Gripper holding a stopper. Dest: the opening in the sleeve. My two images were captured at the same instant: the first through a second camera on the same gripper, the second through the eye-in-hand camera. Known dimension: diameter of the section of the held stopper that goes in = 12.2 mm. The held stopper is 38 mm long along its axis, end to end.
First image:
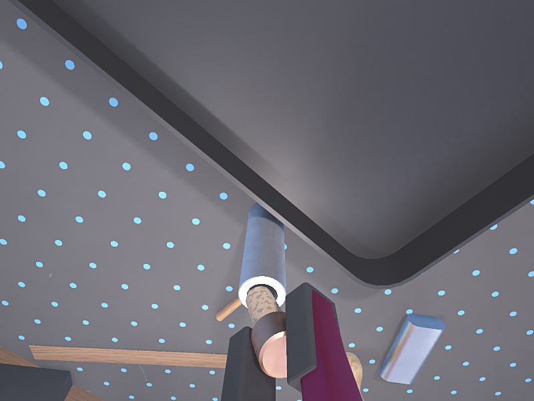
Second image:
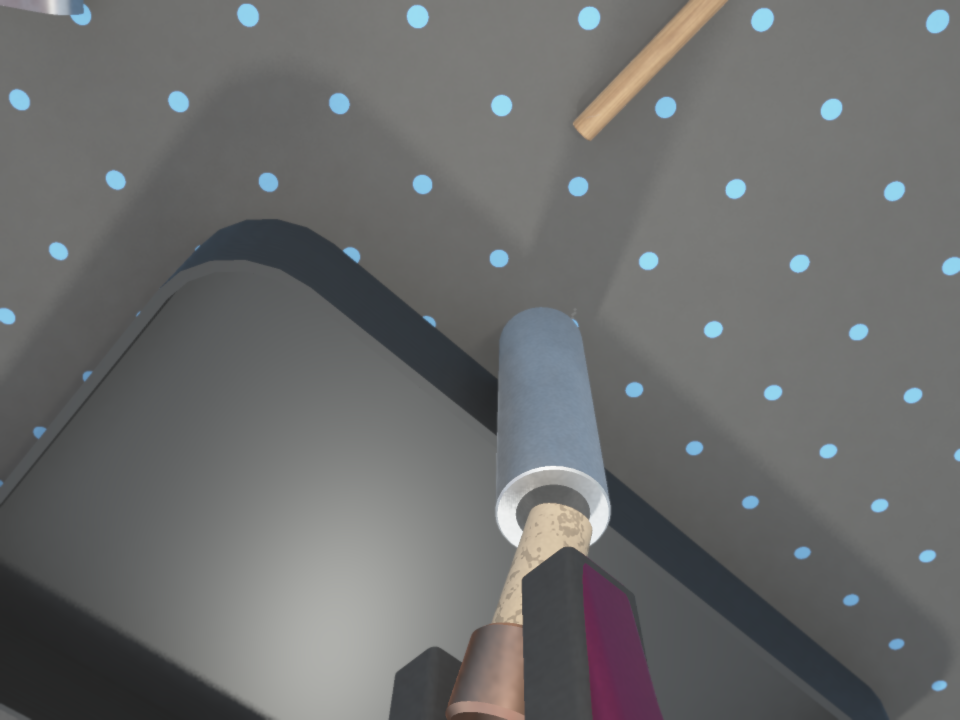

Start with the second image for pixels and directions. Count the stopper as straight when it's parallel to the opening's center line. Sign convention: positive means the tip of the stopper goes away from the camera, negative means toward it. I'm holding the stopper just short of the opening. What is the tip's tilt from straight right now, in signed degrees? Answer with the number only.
-14
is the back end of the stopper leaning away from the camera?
yes
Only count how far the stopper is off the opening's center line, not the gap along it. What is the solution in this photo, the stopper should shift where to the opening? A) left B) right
A
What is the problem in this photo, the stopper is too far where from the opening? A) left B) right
B
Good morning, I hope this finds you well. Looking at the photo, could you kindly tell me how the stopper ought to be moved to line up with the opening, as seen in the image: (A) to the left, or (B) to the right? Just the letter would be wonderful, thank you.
A
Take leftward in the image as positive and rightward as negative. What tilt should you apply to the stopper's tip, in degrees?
17°
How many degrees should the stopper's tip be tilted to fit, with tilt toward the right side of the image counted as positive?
-17°
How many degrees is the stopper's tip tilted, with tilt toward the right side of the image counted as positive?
17°
